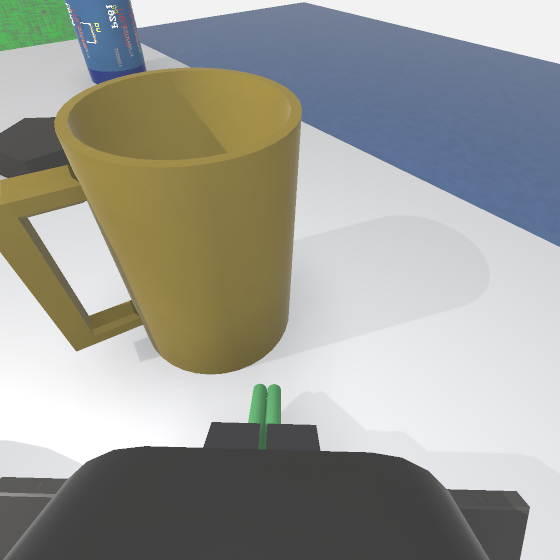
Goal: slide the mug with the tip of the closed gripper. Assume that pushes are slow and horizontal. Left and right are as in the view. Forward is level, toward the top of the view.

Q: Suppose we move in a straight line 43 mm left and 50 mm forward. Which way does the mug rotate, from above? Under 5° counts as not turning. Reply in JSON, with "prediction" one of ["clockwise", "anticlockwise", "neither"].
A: {"prediction": "clockwise"}

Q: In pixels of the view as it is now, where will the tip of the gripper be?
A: [183, 310]

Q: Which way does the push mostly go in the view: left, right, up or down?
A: up
